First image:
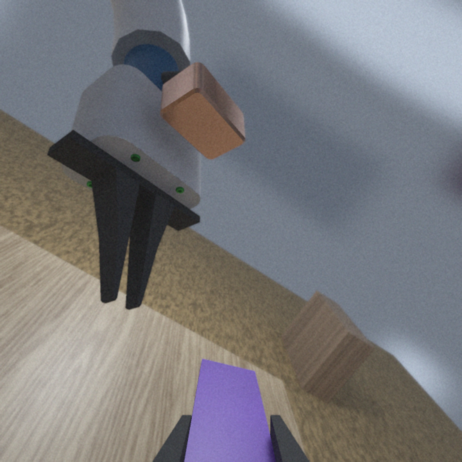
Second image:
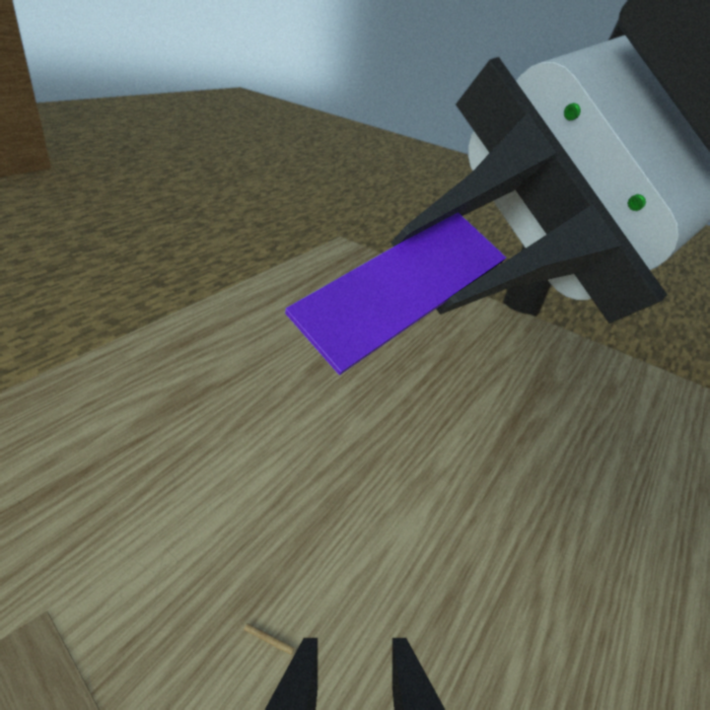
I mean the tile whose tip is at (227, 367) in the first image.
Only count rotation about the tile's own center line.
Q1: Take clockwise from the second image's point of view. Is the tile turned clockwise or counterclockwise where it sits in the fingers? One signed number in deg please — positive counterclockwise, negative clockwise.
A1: 14

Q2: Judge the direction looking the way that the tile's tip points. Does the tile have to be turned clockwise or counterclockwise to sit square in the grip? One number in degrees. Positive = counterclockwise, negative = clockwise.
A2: 14

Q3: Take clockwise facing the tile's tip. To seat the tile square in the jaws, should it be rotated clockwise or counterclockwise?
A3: Clockwise

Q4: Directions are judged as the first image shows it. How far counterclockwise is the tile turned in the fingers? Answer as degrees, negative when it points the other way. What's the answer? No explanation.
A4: -14
